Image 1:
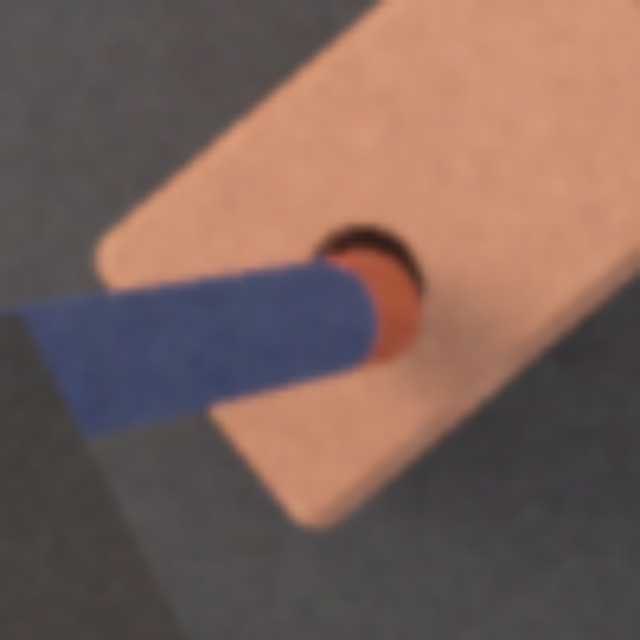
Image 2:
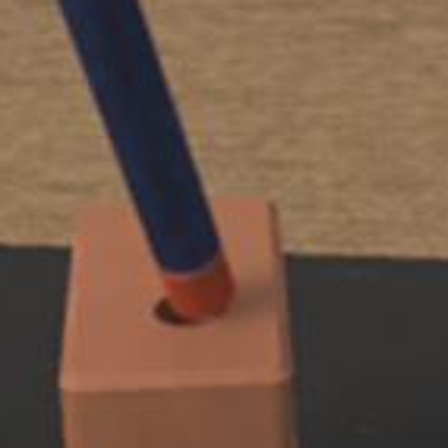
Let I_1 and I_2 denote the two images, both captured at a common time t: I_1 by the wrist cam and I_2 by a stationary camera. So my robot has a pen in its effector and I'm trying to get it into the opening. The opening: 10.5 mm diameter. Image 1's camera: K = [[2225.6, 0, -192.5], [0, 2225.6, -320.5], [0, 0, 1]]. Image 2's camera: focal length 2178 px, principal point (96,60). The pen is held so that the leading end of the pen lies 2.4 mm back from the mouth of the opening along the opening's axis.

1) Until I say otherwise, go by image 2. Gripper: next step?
Swing the pen's back end 11 deg right and 20 deg to the far side, pivoting on its leading end. Move the pen 2.1 mm left and 0.8 mm to the far side. Then slide it straight in.
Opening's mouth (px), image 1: (364,282)
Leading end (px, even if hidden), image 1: (373,307)
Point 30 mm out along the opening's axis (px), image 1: (355,283)
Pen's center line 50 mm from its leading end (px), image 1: (87,365)
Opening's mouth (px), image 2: (189,308)
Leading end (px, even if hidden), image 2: (203,295)
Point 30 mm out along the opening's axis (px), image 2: (177,114)
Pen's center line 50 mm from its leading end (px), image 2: (112,41)
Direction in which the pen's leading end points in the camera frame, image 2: [0.26, 0.71, 0.66]
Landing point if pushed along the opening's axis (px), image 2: (204,310)
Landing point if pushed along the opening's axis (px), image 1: (374,307)
